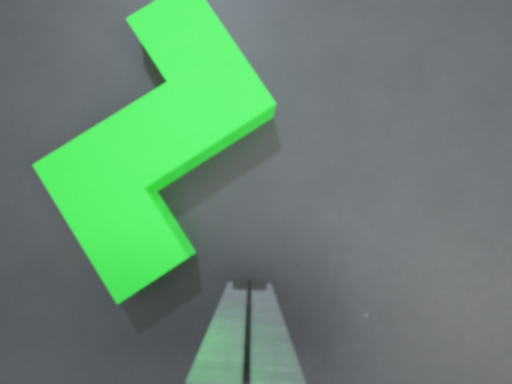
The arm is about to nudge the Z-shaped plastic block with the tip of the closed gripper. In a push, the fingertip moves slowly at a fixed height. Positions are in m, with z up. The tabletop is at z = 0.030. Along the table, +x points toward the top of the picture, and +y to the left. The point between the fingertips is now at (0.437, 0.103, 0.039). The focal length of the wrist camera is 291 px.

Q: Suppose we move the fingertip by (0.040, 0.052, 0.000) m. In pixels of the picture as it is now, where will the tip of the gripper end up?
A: (99, 178)

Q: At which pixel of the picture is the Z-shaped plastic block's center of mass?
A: (162, 139)

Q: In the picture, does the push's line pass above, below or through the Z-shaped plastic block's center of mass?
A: Below it

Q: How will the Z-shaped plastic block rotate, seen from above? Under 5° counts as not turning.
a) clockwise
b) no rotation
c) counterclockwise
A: a

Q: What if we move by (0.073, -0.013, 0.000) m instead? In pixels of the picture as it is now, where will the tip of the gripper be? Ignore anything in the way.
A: (286, 86)
